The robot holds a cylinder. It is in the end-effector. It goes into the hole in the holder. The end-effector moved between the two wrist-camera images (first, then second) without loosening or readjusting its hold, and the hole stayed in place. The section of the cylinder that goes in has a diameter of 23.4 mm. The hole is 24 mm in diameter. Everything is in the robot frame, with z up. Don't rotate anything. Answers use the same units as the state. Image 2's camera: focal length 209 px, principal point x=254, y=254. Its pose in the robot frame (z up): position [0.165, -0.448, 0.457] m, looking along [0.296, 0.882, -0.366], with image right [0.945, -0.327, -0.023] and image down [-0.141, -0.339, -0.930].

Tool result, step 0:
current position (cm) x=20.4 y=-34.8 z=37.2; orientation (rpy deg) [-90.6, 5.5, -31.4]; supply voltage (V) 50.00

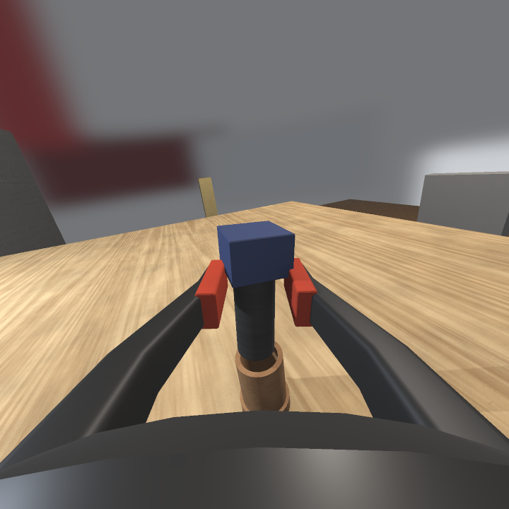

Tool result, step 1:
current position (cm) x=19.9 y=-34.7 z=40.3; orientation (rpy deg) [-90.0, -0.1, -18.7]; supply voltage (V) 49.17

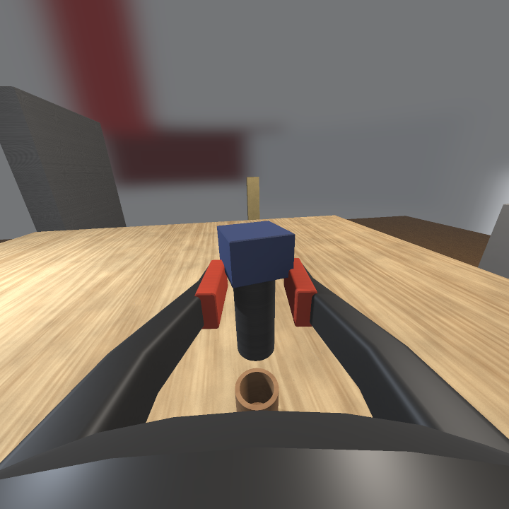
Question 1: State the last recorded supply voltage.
49.17 V
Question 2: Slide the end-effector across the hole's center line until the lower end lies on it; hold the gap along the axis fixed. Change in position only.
x=0.0 y=0.0 z=0.0
